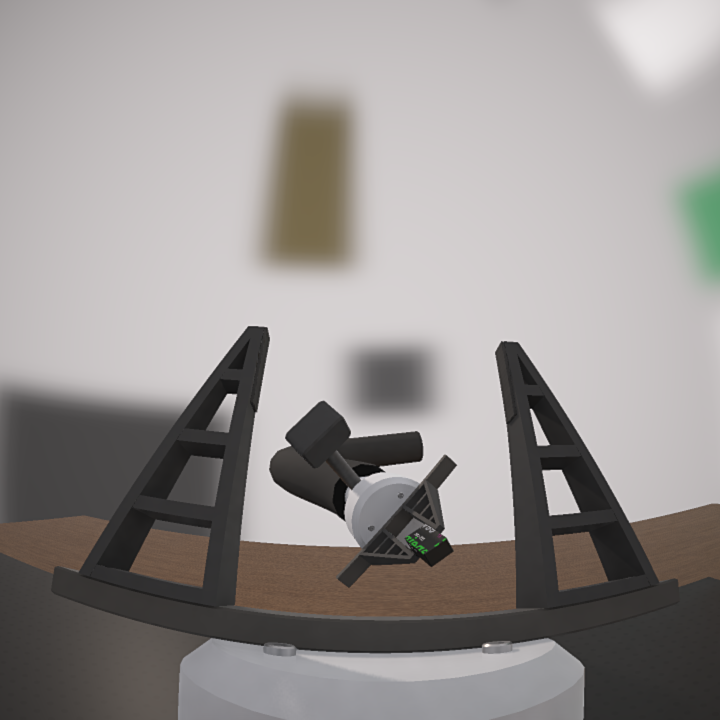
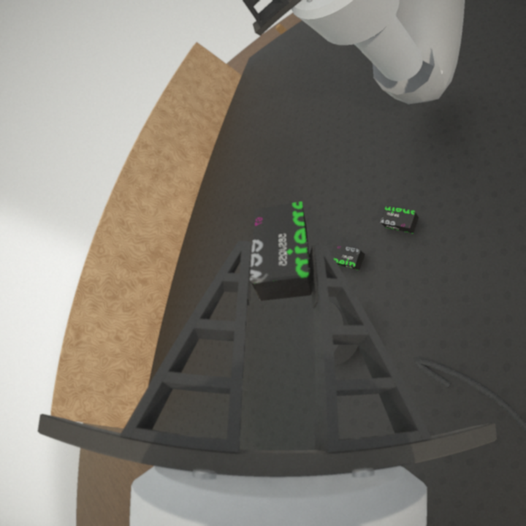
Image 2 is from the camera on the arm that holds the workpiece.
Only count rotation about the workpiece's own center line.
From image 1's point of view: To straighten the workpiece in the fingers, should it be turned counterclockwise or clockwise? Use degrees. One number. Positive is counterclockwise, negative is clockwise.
17
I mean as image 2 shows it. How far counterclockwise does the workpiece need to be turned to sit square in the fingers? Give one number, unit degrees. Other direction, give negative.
-17
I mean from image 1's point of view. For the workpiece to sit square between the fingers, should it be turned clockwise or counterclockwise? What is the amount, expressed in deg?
17 deg counterclockwise
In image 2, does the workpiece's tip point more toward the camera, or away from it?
away
